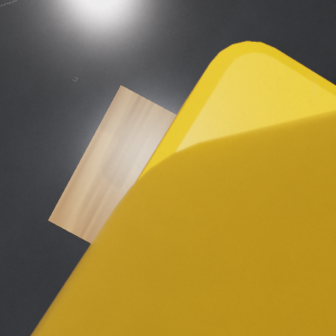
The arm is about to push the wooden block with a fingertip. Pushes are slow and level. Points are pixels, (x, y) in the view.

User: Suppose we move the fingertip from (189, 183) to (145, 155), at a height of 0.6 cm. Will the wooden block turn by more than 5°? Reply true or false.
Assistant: true
